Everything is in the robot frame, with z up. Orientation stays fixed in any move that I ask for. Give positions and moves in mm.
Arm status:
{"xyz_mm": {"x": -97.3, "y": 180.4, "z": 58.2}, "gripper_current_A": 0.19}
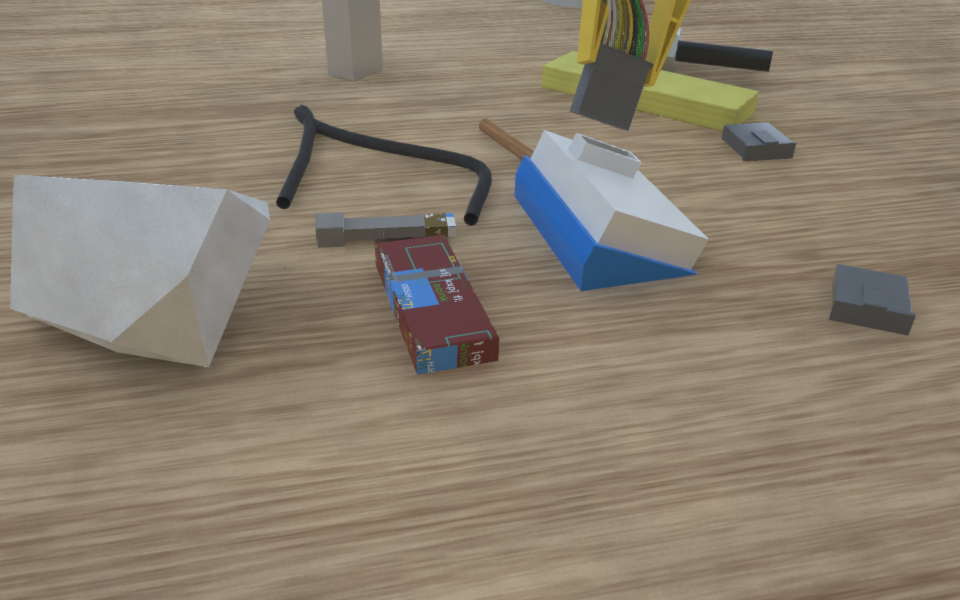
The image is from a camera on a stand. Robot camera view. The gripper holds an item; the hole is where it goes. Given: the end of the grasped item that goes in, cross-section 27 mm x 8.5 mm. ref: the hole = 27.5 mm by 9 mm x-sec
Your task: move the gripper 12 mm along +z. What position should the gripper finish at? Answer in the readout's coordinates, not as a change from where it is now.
{"x": -97.3, "y": 180.4, "z": 70.2}
